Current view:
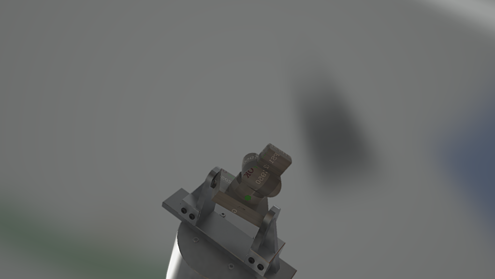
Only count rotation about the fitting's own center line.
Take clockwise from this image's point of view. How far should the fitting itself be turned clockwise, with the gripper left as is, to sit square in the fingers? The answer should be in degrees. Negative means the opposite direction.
32
